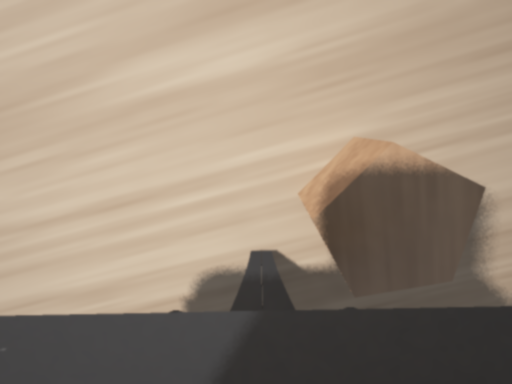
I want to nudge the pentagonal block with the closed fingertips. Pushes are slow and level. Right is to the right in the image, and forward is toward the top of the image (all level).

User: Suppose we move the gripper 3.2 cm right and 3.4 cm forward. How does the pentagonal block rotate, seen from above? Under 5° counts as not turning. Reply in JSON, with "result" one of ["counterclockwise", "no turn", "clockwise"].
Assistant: {"result": "clockwise"}

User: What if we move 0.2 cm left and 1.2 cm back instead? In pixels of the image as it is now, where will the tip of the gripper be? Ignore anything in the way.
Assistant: (257, 280)

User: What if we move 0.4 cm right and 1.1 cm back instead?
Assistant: (268, 279)

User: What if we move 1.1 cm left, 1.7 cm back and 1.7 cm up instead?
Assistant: (233, 316)
